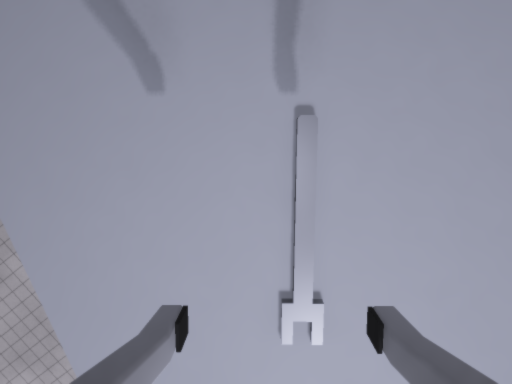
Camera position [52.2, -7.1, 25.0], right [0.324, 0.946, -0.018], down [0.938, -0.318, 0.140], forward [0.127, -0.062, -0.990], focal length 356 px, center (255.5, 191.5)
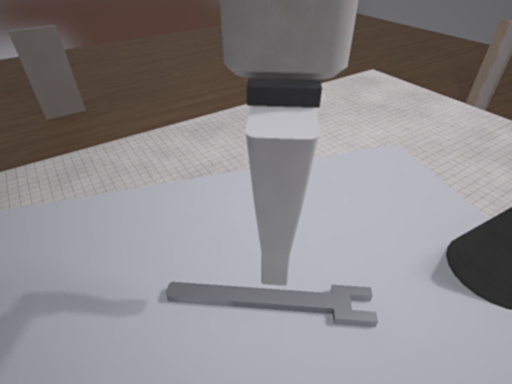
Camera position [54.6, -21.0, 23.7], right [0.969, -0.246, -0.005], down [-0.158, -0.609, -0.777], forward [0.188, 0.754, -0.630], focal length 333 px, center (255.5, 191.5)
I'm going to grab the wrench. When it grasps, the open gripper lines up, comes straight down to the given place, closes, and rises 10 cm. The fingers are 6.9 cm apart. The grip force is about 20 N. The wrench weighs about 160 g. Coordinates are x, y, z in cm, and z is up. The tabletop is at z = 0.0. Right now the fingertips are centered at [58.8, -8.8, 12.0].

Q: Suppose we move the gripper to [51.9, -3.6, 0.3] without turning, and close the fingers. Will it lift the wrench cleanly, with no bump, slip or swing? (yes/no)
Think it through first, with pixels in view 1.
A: Open fingertips: [260, 120] and [362, 120]
Their height above the table: 0.3 cm
Way in: clear.
The fingers overlap it by 0.5 cm from their tips.
Width at the pads: 1.3 cm
Once gripped, the pads press on it head-on.
Weight: about 160 g
Center of mass: [303, 244], 8.6 cm horizontally from the middle of where it's gripped
The pads can hold that.
Answer: yes
